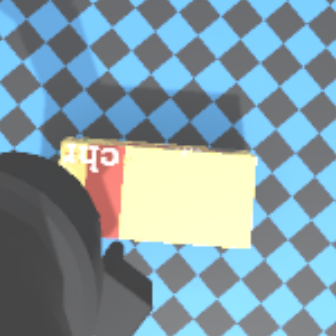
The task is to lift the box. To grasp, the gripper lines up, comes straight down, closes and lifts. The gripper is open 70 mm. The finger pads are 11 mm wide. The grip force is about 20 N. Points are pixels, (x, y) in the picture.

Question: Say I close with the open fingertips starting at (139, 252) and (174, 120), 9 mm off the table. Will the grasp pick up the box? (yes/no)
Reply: yes
